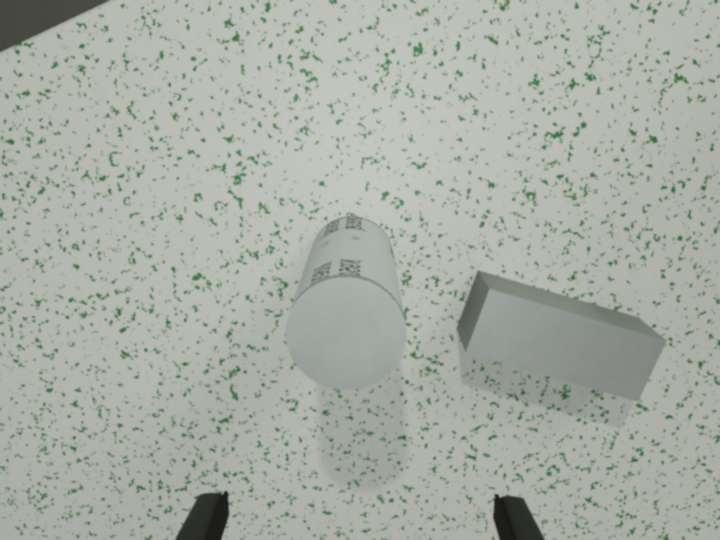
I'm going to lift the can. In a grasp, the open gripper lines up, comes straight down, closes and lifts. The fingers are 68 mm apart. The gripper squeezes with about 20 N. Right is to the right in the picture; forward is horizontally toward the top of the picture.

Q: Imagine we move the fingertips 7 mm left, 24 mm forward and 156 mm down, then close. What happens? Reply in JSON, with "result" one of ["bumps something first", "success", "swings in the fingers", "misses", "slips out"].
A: {"result": "slips out"}

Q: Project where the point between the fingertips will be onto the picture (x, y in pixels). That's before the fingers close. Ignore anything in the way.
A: (349, 256)

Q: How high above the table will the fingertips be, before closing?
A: 95 mm

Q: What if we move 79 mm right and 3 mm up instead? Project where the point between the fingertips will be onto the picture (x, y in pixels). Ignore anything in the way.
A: (673, 513)

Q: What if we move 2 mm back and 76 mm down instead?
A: (362, 378)

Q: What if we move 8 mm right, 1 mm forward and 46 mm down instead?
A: (385, 411)

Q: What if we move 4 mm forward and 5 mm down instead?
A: (359, 477)

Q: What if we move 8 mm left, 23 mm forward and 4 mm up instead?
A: (326, 432)
